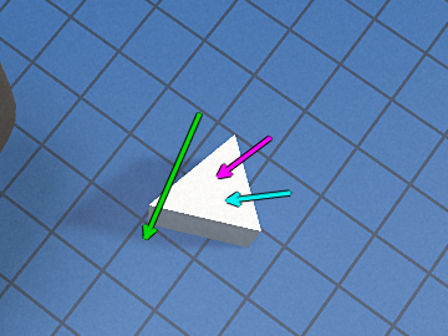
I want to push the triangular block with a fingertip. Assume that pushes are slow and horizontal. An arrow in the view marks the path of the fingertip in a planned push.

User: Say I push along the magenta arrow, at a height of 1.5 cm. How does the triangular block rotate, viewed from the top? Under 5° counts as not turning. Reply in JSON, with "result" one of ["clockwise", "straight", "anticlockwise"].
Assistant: {"result": "anticlockwise"}

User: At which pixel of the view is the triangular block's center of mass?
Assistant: [210, 200]

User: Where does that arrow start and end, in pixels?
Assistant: From [269, 138] to [219, 175]
